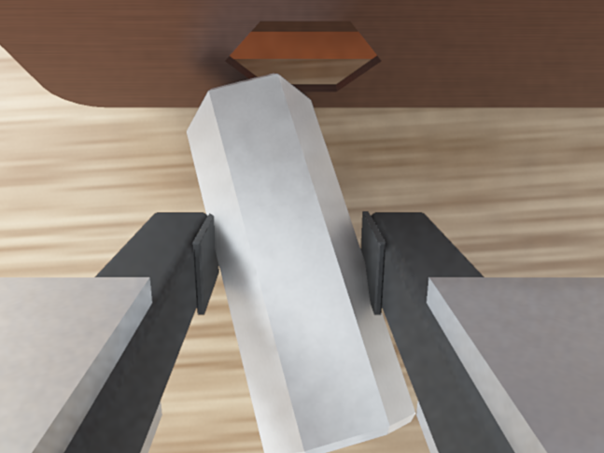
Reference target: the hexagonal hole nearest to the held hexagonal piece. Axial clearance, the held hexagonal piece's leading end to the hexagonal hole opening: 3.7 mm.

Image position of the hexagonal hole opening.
(303,61)
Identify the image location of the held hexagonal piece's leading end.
(247,111)
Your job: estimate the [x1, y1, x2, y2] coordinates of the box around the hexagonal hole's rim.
[228, 21, 378, 91]
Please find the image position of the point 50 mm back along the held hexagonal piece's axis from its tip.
(309,323)
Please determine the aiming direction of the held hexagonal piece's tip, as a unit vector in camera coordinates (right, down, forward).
[-0.27, -0.91, 0.30]
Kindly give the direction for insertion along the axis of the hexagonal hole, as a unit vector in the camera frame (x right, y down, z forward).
[0.00, -0.99, 0.17]
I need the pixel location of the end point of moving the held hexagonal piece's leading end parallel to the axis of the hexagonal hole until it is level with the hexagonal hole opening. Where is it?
(248,96)
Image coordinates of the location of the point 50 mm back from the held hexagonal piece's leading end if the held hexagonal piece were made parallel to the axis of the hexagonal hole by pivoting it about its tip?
(244,335)
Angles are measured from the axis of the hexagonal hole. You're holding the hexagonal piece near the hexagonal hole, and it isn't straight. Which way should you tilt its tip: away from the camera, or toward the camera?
toward
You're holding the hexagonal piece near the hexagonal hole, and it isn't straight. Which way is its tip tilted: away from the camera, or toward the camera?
away
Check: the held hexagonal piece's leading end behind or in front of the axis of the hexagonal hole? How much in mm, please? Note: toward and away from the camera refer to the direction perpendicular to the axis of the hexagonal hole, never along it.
behind, 16.0 mm
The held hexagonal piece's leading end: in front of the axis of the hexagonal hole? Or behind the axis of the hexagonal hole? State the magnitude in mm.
behind, 16.0 mm
